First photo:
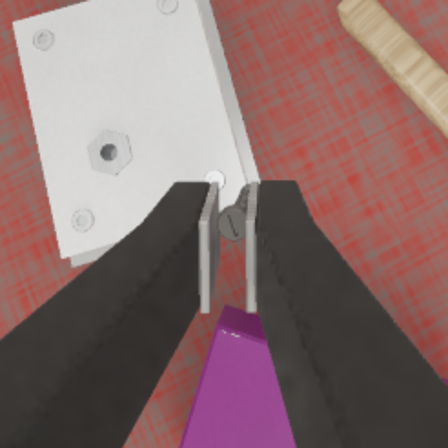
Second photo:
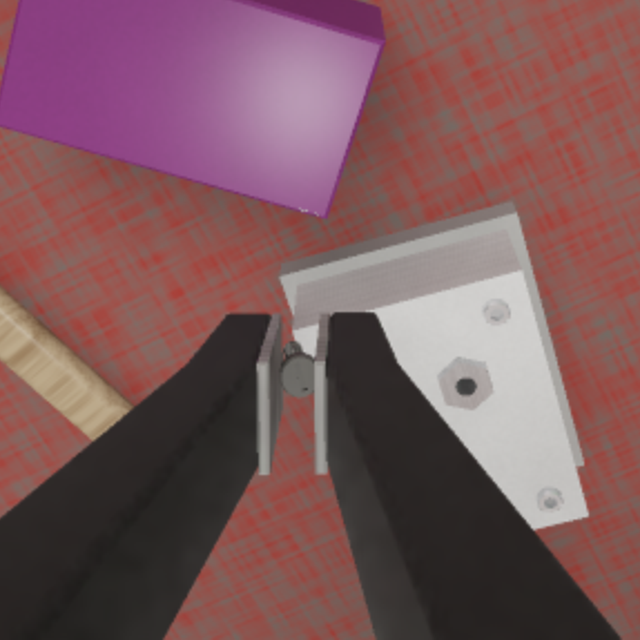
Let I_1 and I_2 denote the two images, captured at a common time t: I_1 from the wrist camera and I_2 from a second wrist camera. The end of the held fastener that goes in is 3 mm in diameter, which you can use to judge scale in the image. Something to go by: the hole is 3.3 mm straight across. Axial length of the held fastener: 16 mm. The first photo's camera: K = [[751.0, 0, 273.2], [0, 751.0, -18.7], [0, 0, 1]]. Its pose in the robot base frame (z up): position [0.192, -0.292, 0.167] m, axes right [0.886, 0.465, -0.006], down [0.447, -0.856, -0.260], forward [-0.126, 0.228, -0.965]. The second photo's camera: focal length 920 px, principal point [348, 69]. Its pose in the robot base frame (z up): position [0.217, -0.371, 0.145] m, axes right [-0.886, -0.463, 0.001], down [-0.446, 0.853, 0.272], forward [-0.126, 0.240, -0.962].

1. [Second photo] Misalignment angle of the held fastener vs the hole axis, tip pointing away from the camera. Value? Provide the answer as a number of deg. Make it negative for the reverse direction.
20

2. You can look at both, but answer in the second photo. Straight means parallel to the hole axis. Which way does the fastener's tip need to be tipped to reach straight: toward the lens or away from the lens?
Toward the lens, by 20°.

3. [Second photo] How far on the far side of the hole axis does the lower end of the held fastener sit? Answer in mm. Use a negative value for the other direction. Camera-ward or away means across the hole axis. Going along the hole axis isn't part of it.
-8.7

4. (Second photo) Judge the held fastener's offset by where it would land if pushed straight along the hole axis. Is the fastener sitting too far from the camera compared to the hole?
No

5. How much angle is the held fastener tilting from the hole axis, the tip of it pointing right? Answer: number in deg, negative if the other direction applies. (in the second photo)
-8

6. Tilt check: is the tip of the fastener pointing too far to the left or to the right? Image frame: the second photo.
left
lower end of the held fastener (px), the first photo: [248, 191]
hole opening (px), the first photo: [108, 152]
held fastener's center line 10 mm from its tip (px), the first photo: [239, 211]
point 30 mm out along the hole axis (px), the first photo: [66, 144]
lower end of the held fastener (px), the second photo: [292, 350]
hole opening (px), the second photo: [466, 386]
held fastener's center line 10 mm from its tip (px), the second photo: [297, 366]
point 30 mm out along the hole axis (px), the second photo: [495, 532]
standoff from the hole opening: 0.9 mm
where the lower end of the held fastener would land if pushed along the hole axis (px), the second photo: [293, 346]
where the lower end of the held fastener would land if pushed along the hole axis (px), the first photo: [249, 191]

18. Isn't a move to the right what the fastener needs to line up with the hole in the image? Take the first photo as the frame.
No
